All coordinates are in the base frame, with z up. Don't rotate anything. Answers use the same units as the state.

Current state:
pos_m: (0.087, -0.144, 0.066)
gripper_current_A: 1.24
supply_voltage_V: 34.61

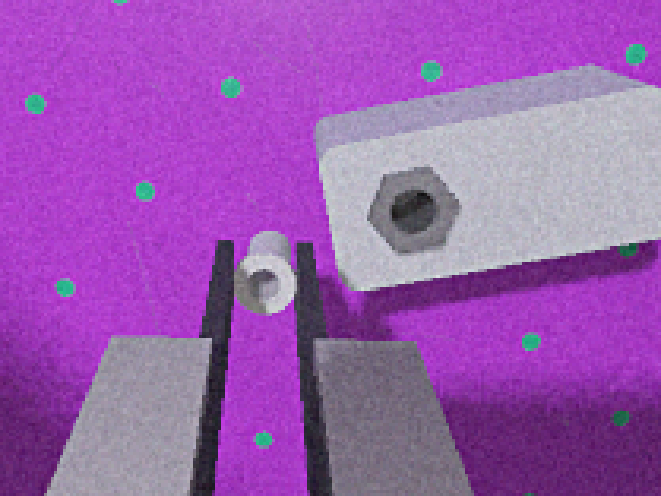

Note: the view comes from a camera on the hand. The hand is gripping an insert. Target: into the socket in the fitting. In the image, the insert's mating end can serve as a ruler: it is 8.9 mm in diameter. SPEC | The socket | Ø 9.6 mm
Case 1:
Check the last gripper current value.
1.24 A
